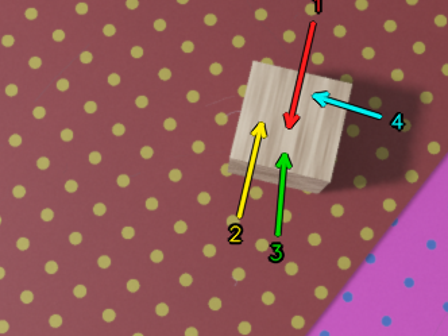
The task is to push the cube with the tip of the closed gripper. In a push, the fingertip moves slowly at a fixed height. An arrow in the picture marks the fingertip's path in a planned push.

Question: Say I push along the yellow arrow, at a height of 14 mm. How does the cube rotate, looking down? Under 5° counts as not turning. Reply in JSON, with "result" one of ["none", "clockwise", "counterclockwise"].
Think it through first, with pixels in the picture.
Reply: The push goes from [239, 216] to [261, 124].
In the picture, it goes mostly up.
The center of mass is at [286, 130].
The push's line passes left of the center of mass.
Pushing up, left of the center of mass, turns it clockwise.
Answer: {"result": "clockwise"}
